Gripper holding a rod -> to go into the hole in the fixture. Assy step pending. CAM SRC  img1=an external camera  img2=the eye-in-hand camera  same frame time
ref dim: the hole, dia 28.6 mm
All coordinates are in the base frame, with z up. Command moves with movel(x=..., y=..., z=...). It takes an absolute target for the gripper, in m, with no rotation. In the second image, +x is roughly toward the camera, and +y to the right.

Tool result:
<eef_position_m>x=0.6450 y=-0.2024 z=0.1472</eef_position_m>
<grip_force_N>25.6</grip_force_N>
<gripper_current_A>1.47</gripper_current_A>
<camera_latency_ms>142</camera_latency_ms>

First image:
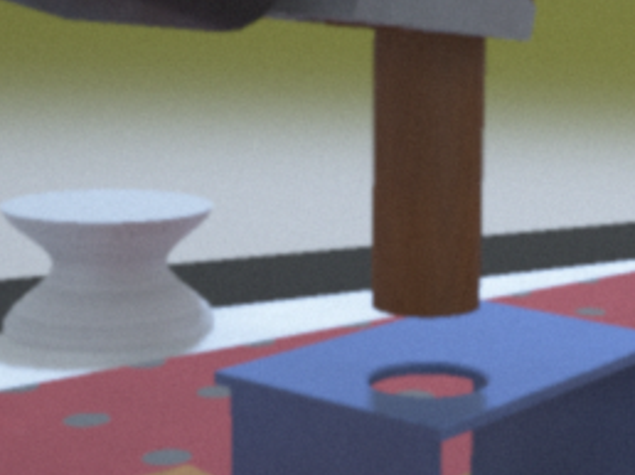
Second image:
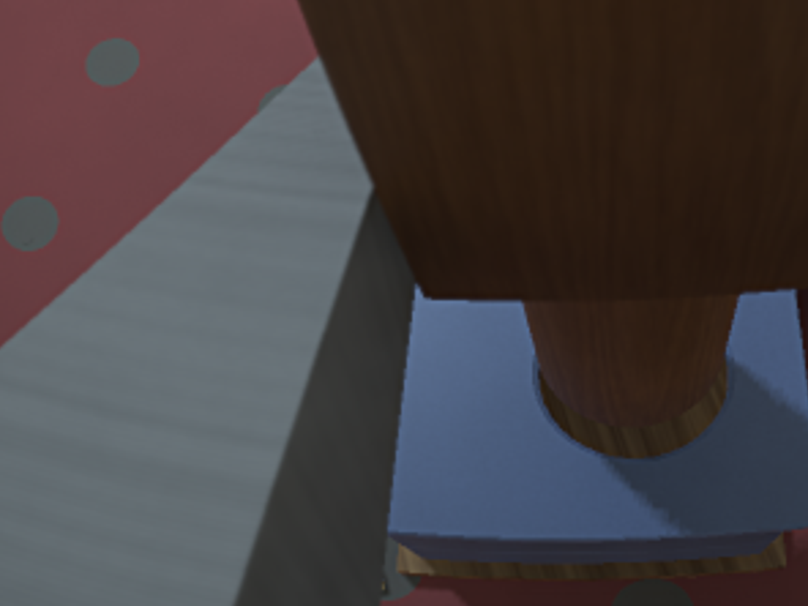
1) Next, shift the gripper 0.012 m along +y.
movel(x=0.6450, y=-0.1904, z=0.1472)

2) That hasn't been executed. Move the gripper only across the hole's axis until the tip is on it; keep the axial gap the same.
movel(x=0.6442, y=-0.2018, z=0.1472)
